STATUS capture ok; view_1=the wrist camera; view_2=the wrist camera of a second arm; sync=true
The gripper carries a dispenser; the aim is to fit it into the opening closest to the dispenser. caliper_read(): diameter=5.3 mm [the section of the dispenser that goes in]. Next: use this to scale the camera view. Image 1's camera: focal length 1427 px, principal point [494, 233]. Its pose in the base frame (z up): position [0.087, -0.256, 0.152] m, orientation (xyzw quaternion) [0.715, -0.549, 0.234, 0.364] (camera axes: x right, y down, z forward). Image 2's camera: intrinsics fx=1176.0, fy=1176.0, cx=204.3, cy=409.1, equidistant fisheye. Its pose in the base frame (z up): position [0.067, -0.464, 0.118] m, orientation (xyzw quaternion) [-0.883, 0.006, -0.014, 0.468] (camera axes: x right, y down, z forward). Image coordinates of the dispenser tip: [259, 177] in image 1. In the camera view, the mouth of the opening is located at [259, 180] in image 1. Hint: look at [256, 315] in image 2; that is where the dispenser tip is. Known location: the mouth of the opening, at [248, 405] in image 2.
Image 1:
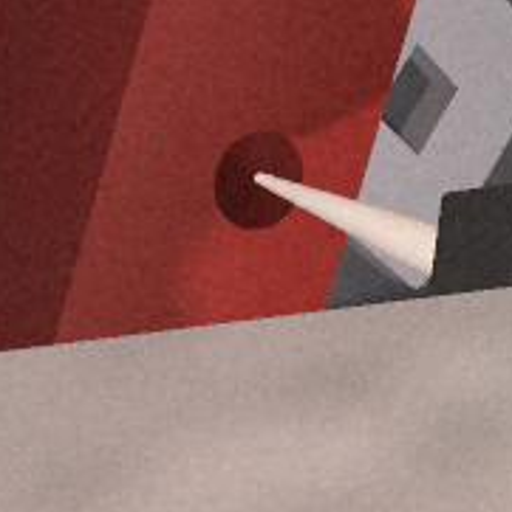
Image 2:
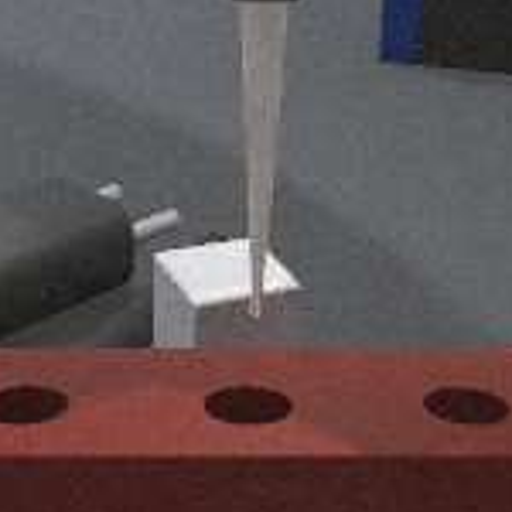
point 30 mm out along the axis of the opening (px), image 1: [439, 254]
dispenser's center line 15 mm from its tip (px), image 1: [348, 215]
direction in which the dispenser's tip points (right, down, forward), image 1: [-0.64, -0.25, 0.73]
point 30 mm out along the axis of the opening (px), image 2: [256, 147]
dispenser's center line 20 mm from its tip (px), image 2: [260, 146]
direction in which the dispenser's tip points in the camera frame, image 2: [-0.01, 0.90, 0.43]
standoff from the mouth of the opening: 9 mm
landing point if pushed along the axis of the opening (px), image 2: [254, 384]
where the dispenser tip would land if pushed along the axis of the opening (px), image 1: [213, 159]
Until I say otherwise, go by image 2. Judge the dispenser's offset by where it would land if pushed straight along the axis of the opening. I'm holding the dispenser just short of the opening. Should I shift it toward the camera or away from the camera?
I should shift it toward the camera.
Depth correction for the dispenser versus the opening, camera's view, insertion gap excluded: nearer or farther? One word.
nearer
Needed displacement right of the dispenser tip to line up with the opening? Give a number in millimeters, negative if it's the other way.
-1
